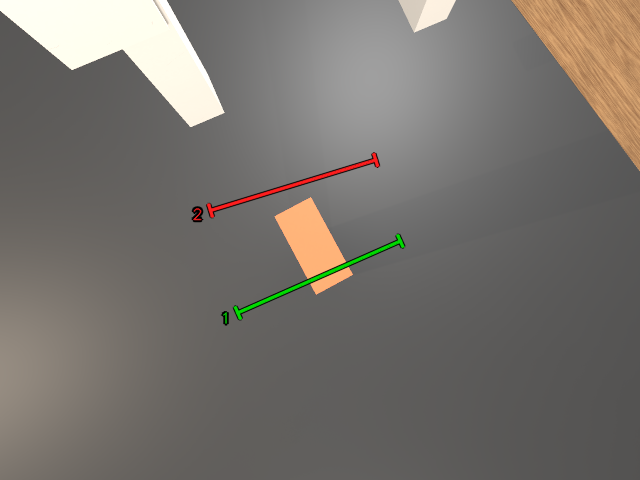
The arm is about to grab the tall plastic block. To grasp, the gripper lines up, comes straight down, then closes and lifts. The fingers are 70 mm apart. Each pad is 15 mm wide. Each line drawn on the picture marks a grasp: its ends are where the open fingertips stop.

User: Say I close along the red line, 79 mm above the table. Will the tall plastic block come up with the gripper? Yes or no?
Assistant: No
